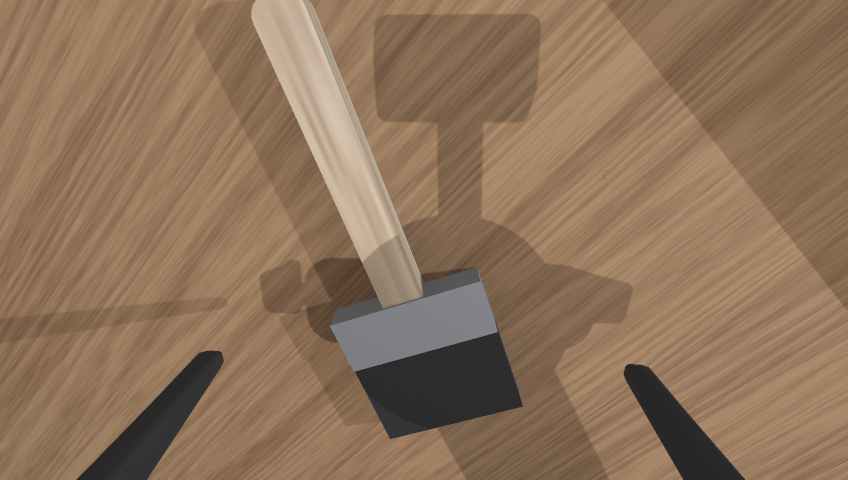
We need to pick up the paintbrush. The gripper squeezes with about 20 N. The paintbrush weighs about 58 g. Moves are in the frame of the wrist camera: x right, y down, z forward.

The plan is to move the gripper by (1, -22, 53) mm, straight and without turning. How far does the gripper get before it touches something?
All the way
